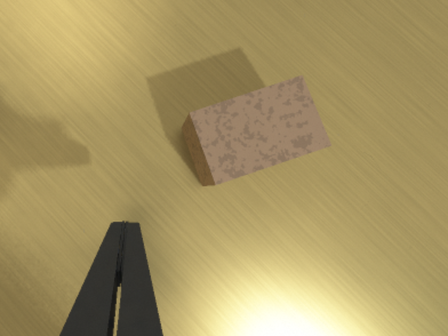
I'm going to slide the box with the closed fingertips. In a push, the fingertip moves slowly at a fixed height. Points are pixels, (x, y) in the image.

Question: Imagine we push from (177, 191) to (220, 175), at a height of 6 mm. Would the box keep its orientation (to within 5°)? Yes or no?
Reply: No
